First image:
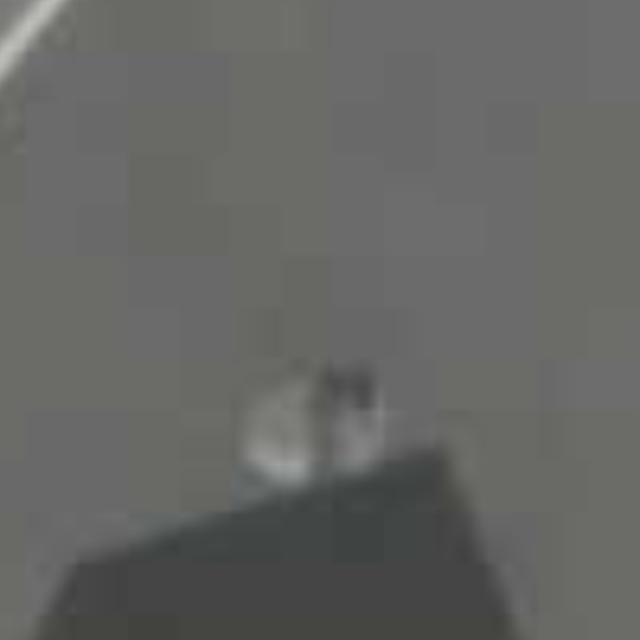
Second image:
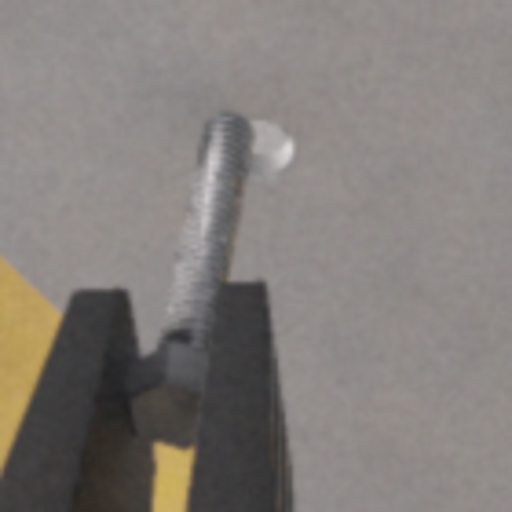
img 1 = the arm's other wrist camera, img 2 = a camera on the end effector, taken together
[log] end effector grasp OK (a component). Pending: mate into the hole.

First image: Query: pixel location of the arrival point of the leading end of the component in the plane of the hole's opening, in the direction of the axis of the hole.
(350, 383)
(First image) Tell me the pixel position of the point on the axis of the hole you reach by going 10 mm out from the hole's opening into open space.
(301, 548)
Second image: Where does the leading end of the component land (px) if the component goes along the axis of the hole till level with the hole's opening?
(231, 113)
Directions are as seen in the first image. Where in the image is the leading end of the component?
(352, 401)
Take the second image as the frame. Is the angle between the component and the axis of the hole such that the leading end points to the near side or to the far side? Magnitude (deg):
near side, 3°
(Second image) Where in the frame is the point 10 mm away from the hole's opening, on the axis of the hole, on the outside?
(248, 252)
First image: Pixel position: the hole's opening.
(293, 435)
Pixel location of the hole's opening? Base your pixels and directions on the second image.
(258, 150)
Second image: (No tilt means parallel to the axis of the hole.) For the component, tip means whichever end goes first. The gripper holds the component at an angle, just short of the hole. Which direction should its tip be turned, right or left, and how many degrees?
Left, 3 degrees
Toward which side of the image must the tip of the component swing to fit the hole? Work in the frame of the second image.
Left
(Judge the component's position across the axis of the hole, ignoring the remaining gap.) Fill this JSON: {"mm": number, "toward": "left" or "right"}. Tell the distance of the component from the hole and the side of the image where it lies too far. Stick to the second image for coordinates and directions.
{"mm": 1.8, "toward": "left"}
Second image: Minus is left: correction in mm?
1.8 mm
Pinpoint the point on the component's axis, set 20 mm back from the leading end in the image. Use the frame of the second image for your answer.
(184, 363)
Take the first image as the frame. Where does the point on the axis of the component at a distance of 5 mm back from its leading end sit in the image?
(350, 451)
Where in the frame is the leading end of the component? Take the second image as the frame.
(229, 130)
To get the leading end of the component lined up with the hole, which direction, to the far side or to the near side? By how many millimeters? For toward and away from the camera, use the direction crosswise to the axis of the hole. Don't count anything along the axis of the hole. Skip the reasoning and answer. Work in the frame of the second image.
far side, 2.4 mm
